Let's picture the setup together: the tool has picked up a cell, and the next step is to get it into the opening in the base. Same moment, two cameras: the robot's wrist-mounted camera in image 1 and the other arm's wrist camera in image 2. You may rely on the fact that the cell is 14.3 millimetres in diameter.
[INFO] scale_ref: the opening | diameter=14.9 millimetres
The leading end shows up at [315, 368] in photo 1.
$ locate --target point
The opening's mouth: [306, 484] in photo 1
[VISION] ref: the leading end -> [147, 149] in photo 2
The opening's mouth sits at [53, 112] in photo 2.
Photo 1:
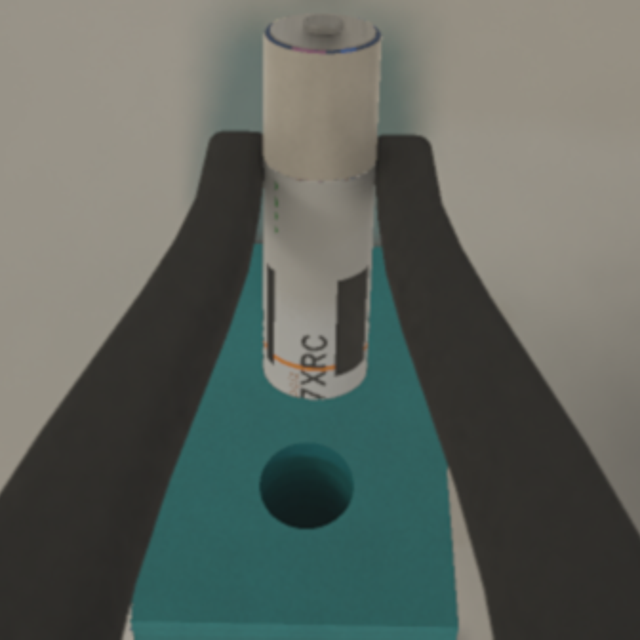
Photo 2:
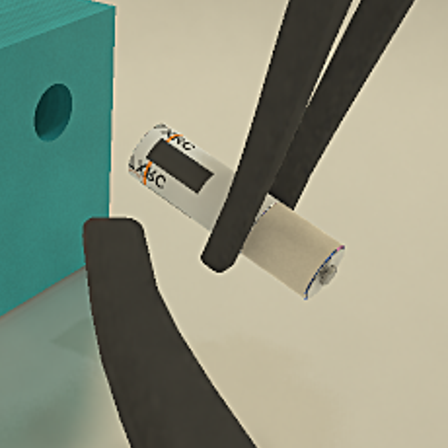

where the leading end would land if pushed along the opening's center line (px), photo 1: [312, 477]
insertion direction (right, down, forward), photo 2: [-0.75, -0.28, 0.59]

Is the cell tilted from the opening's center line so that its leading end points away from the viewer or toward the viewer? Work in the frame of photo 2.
toward

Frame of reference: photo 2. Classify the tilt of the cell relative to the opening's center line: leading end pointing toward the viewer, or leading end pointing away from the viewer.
toward
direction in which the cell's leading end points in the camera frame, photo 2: [-0.72, -0.55, 0.43]
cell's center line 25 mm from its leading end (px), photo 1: [318, 210]
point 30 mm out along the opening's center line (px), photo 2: [153, 143]
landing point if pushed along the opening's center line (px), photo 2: [51, 118]

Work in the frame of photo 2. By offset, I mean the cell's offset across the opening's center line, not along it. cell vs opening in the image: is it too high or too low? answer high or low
low
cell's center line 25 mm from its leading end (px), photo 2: [232, 208]
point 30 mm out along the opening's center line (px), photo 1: [309, 371]

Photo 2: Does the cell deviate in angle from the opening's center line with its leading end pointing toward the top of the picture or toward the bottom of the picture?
up

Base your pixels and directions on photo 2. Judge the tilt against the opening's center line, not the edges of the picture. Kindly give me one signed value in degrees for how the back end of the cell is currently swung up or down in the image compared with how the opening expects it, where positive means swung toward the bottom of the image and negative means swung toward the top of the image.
+16°
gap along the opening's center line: 29.0 mm

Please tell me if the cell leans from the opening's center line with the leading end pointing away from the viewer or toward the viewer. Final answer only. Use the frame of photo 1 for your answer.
toward

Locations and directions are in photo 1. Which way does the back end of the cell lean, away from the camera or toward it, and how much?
Away from the camera, 18 degrees.
